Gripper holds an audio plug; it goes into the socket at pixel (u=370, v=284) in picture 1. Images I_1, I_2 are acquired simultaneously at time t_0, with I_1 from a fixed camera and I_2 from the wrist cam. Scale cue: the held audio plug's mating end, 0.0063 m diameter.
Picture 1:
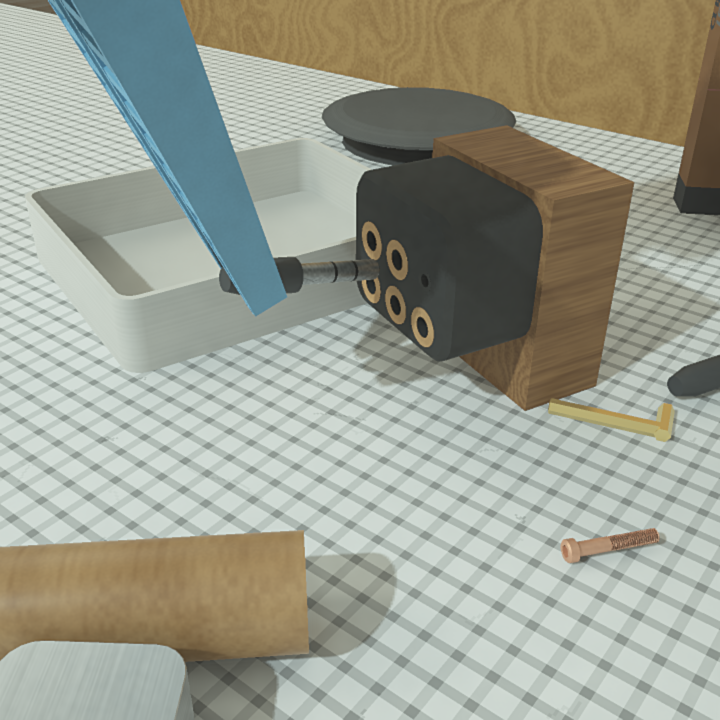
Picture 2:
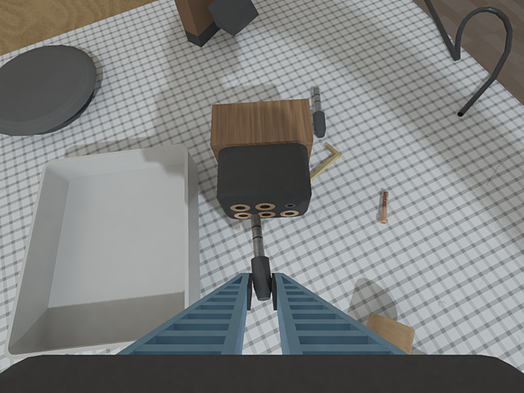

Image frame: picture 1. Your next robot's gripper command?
Tilt the audio plug's tail end 8° down in the image and 11° away from the camera, pivoting on its leading end. Move the audio plug 4.5 mm down in the image and 13.0 mm away from the camera. Then slide it straight in.
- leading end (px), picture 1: [375, 269]
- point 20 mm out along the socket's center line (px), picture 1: [316, 298]
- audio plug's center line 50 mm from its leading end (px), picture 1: [232, 278]
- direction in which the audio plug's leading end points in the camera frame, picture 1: [0.81, -0.12, 0.58]
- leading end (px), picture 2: [255, 215]
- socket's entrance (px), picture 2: [243, 215]
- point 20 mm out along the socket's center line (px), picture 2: [243, 244]
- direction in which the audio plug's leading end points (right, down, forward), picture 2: [-0.10, -0.82, 0.56]
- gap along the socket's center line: 3.6 mm
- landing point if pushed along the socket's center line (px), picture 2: [255, 210]
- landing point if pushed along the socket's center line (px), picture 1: [385, 266]
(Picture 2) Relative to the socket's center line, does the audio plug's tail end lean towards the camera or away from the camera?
towards
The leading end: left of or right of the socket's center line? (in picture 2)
right
